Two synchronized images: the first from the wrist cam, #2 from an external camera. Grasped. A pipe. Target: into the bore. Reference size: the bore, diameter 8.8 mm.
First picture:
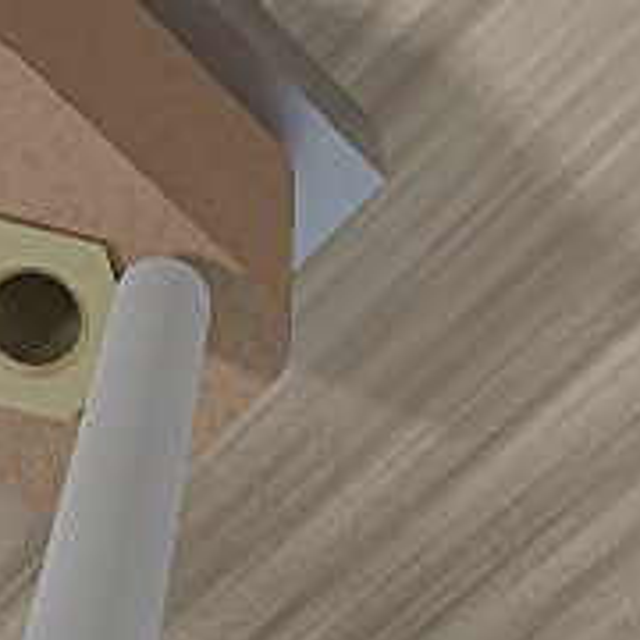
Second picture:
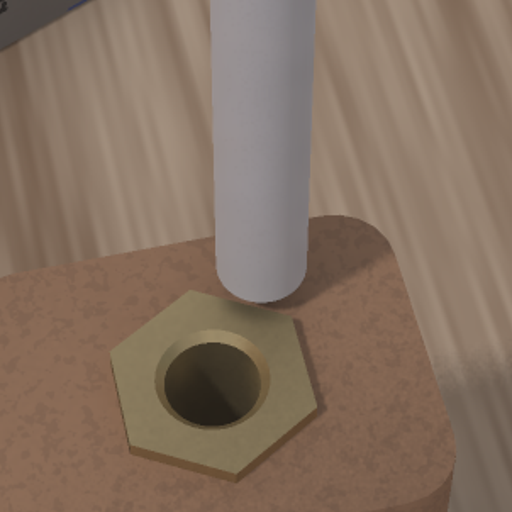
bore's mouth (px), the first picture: [31, 323]
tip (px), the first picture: [162, 303]
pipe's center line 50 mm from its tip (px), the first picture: [103, 587]
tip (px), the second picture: [261, 263]
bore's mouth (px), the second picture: [212, 379]
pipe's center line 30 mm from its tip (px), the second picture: [262, 63]
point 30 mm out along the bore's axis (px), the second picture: [208, 182]
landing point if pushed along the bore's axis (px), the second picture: [261, 273]
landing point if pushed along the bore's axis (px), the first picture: [163, 297]
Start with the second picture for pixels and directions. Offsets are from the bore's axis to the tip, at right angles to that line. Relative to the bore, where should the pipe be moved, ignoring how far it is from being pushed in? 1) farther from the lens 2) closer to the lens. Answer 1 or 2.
2
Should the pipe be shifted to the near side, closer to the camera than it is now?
Yes
